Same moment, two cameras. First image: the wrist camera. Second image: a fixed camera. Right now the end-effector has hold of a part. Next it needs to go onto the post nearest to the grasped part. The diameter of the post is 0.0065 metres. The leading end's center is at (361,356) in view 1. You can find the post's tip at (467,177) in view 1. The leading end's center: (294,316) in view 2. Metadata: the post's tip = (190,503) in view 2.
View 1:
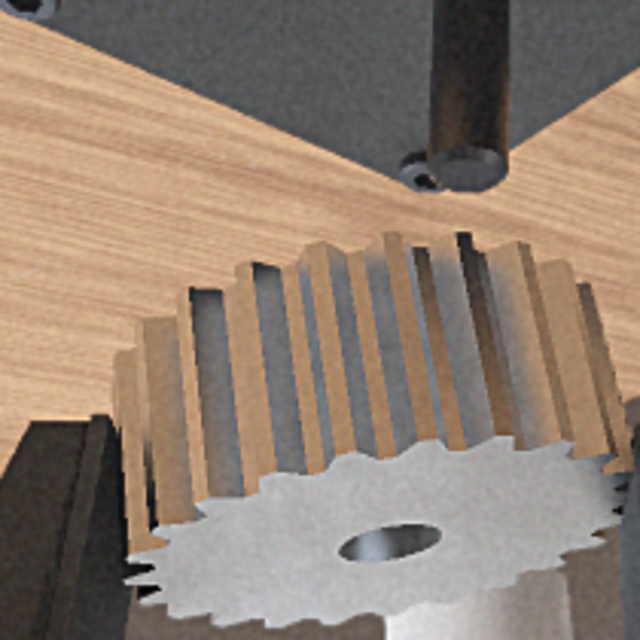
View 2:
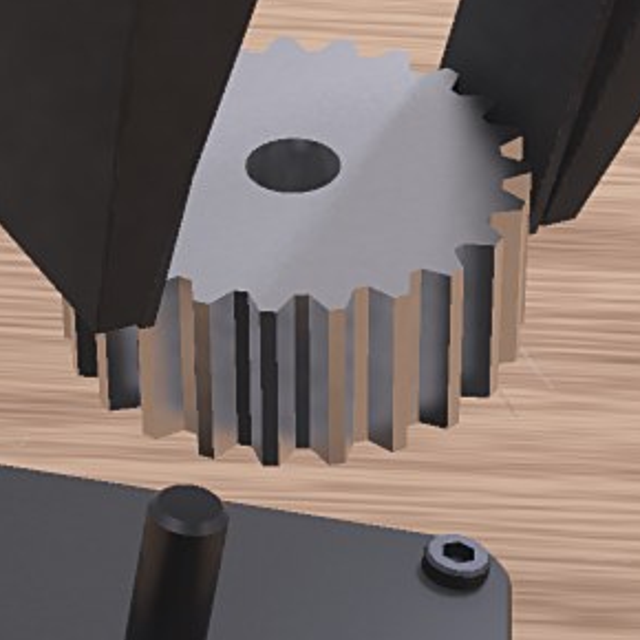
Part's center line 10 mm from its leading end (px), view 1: (381,484)
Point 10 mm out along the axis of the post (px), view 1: (464,290)
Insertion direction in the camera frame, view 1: [0.01, -0.85, 0.52]
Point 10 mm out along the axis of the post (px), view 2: (209,397)
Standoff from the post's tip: 15 mm
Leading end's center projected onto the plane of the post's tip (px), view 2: (263,477)
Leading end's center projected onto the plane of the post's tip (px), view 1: (372,178)
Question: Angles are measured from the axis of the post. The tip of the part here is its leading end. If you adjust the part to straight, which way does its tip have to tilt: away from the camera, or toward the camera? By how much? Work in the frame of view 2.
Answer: Toward the camera, 7 degrees
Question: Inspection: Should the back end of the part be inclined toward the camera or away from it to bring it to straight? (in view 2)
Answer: The back end should be inclined 7° away from the camera.
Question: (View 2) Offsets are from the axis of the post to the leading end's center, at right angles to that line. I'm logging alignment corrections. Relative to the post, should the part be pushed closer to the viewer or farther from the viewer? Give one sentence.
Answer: It should be pushed closer to the viewer.
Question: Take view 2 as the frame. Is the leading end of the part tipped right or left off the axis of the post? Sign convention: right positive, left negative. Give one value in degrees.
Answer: 9
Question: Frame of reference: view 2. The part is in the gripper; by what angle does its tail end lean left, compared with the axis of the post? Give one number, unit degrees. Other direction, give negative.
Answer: 9
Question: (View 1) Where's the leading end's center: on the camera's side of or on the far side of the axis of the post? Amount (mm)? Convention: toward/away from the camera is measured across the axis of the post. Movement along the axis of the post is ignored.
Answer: Far side, 1 mm
